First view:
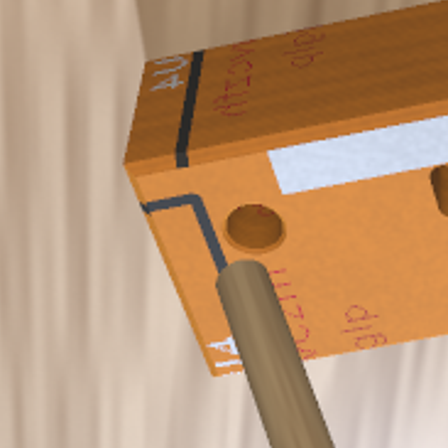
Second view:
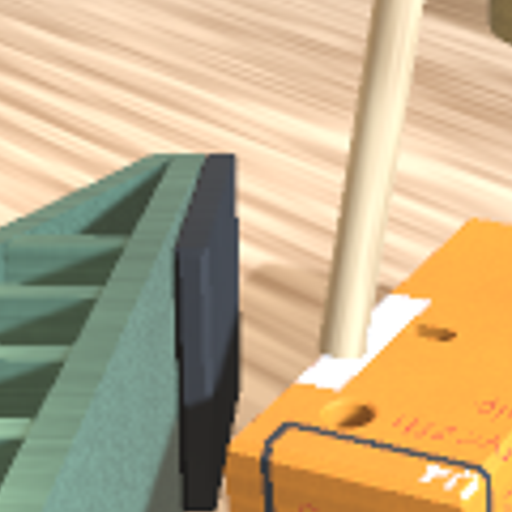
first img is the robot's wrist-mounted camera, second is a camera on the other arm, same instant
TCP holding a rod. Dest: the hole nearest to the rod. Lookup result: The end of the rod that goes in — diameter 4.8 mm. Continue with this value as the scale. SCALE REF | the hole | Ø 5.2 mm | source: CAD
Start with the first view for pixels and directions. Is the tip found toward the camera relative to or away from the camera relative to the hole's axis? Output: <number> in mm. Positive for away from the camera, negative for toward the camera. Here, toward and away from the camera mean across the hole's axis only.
0

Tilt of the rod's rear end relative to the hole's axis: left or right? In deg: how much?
17° right

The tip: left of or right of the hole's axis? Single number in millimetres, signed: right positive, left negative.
-1
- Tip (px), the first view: (242, 280)
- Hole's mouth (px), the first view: (254, 229)
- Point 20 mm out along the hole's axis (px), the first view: (236, 379)
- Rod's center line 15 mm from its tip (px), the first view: (283, 395)
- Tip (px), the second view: (341, 352)
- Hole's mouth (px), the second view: (348, 413)
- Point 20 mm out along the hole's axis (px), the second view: (336, 233)
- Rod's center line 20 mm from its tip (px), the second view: (373, 155)
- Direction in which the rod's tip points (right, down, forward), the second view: [-0.16, 0.97, 0.19]
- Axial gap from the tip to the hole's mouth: 7 mm
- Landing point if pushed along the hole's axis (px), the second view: (345, 415)
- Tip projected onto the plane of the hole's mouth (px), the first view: (248, 229)

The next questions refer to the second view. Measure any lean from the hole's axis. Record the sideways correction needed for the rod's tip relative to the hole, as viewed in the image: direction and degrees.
Right, 13°

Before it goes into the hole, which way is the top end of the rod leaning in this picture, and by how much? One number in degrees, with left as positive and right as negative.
-13°

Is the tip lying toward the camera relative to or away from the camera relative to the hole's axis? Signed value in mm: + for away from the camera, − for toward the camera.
0

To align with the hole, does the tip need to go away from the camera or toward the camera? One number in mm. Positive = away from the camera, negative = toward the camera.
0
